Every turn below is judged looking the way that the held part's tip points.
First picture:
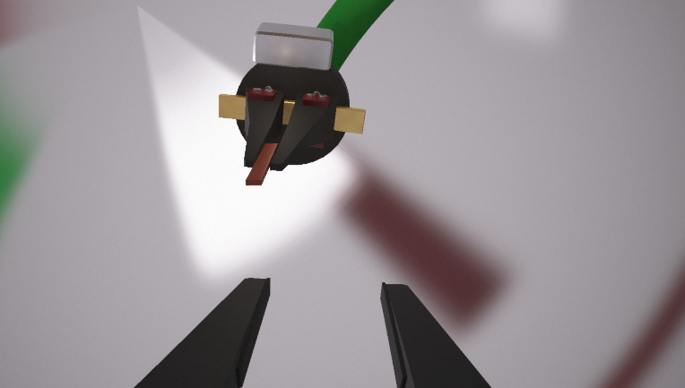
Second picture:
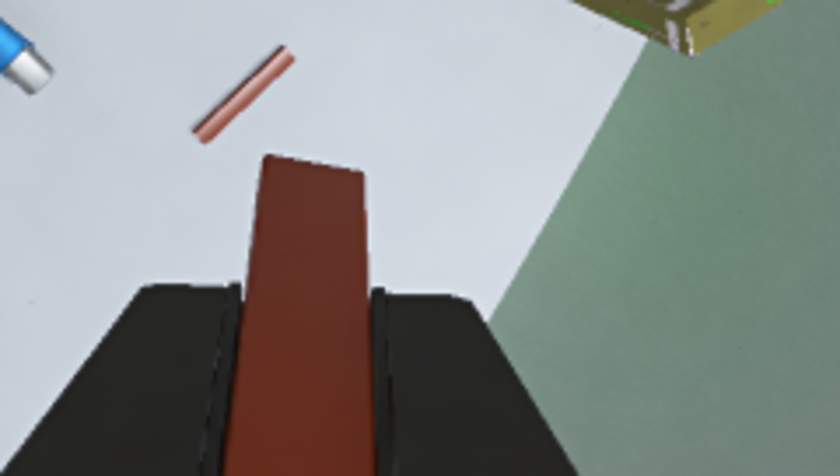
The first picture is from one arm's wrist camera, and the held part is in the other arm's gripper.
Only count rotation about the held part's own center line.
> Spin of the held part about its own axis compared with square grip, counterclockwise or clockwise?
clockwise
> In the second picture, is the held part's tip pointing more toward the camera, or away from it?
away
